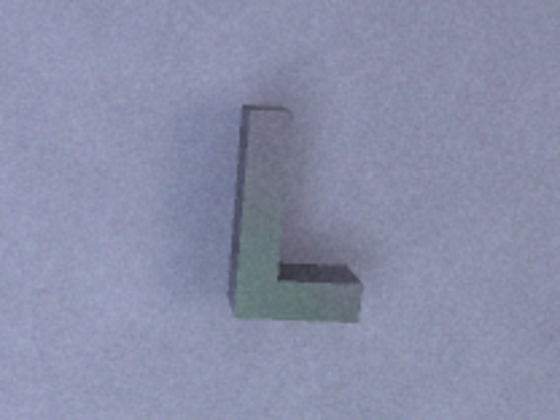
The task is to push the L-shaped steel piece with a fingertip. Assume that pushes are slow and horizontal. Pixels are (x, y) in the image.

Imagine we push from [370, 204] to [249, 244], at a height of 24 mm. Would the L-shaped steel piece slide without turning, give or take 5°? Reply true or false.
false
